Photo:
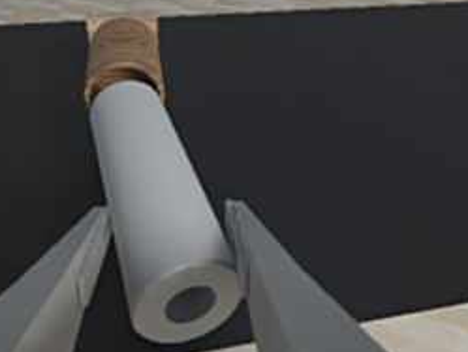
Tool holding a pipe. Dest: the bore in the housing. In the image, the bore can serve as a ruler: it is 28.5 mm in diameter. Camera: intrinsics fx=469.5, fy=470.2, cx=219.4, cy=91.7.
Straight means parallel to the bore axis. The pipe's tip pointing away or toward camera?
away
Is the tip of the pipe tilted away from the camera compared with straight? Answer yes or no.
yes
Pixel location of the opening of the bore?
[125, 97]
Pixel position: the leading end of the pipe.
[126, 112]
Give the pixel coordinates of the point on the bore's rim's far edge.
[125, 125]
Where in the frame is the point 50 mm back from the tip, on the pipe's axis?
[153, 194]
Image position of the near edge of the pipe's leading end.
[126, 81]
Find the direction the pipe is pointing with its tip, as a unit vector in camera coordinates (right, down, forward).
[-0.33, -0.47, 0.82]
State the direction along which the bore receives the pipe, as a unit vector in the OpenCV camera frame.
[-0.18, -0.53, 0.83]
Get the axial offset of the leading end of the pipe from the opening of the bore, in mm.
9.9 mm
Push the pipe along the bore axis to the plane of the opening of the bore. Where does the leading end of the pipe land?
[126, 99]
